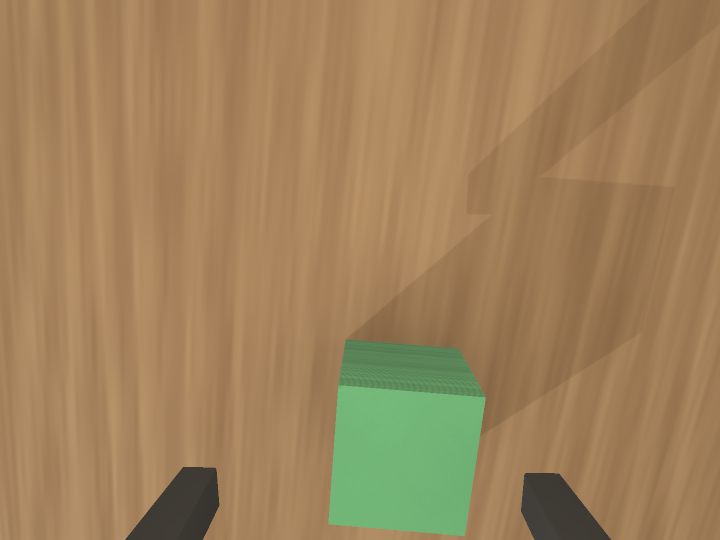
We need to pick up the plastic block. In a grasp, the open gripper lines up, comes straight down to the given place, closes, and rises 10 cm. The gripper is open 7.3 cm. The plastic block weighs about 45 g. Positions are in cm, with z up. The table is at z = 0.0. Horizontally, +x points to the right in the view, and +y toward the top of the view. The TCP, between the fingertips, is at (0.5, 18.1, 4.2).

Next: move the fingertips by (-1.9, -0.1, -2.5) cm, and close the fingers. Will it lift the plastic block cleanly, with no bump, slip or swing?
No.

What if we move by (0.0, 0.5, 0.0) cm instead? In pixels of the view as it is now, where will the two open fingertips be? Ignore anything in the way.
(216, 468) and (524, 473)

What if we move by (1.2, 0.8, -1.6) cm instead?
(281, 421) and (548, 425)
